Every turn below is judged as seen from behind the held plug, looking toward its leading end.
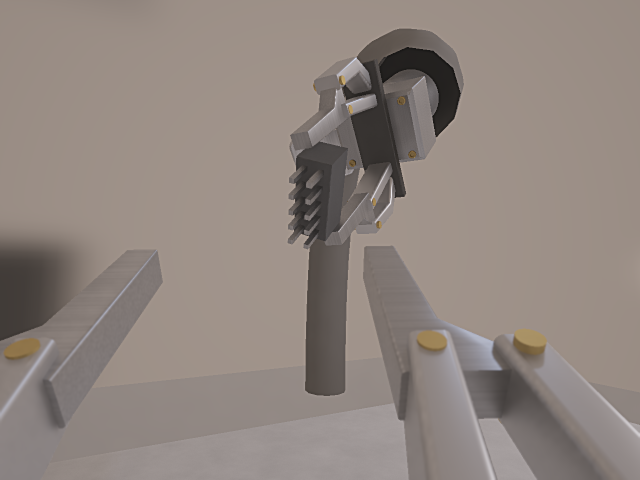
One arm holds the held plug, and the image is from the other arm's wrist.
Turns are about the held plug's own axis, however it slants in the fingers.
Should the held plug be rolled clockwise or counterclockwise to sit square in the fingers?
Clockwise

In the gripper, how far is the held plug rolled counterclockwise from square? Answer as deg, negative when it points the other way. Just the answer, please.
22
